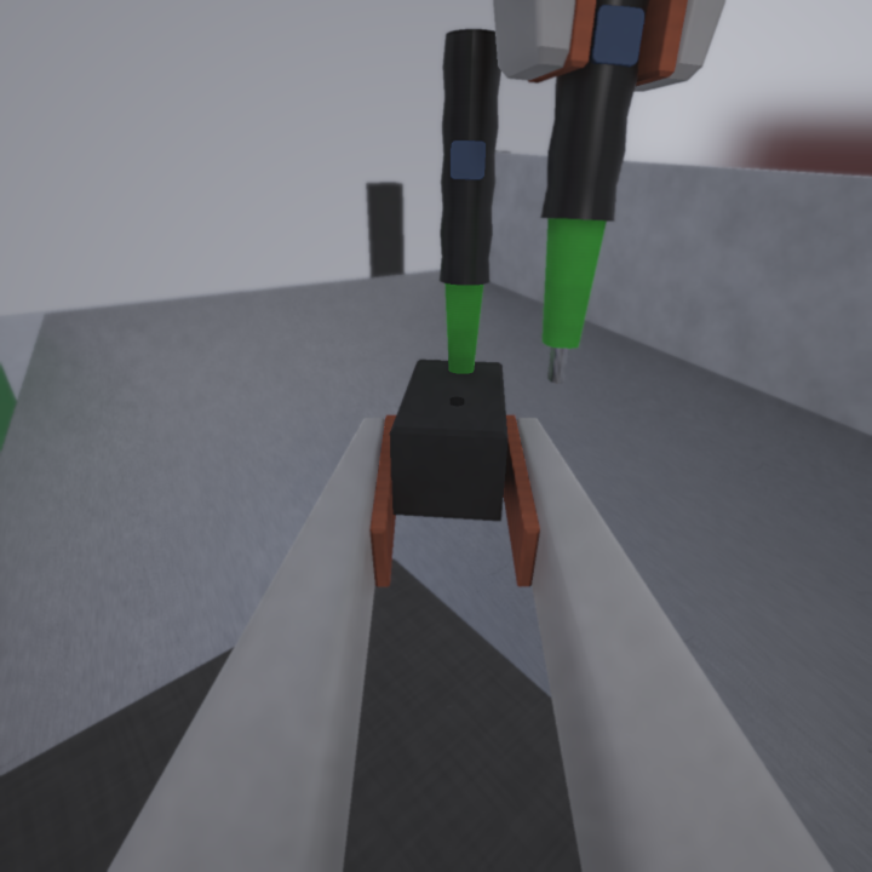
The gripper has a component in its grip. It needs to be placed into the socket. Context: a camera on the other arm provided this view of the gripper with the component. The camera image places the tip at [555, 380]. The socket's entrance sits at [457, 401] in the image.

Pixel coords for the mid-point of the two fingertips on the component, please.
[595, 79]

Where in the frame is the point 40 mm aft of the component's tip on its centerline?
[595, 78]

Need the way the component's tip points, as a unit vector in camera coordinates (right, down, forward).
[-0.05, 0.93, 0.37]

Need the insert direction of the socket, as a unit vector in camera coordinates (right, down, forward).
[-0.01, 0.90, 0.44]

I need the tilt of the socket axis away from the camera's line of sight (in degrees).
68 deg

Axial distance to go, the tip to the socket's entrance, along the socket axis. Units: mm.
7 mm

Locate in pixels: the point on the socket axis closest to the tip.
[458, 364]

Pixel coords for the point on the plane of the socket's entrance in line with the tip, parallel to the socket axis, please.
[550, 419]

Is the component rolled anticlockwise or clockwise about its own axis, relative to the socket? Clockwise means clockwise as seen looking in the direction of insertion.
anticlockwise

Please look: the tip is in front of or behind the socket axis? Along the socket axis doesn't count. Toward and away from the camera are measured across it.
in front

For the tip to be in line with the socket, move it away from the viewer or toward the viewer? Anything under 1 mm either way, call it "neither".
away

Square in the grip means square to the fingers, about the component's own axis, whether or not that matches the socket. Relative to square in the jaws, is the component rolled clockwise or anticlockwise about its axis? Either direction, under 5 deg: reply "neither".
clockwise

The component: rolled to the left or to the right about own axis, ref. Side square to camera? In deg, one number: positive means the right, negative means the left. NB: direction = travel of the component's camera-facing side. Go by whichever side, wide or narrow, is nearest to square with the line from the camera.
20

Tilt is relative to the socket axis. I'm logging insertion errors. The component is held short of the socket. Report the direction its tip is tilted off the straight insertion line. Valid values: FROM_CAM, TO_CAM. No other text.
TO_CAM

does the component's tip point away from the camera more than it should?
no

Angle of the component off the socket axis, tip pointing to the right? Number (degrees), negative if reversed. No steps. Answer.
-1

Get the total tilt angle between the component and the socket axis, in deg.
4 deg
